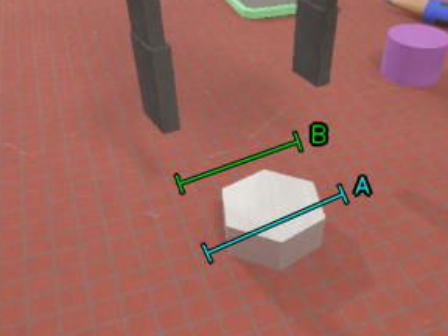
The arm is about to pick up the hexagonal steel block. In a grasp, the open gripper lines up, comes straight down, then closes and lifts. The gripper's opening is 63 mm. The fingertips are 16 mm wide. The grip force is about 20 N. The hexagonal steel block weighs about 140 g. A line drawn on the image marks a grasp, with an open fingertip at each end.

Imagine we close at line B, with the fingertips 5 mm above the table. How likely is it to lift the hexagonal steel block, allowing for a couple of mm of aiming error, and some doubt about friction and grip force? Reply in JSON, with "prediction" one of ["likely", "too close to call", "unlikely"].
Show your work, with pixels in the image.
Open fingertips: [179, 183] and [298, 141]
Way in: clear.
Between the pads: nothing. They close 14 mm to the side of it.
Answer: {"prediction": "unlikely"}
